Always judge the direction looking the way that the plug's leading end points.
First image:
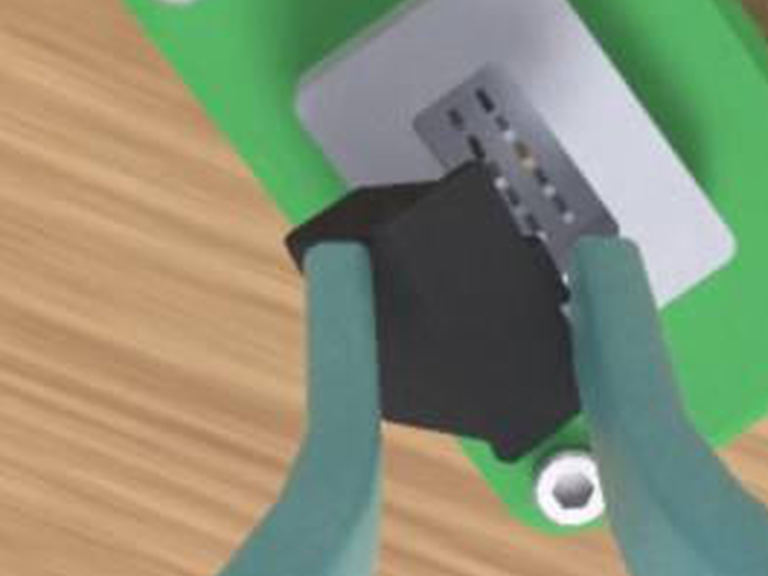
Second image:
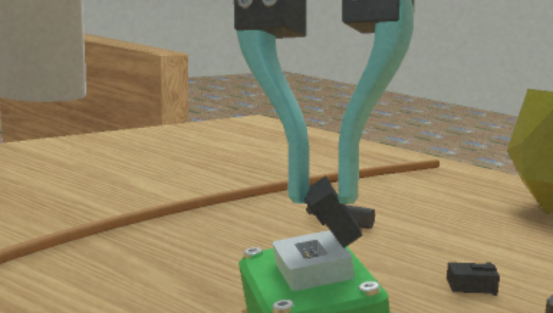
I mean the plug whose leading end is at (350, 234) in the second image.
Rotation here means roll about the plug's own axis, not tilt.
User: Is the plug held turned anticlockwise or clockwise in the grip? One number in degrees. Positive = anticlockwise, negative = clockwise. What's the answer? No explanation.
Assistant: 30
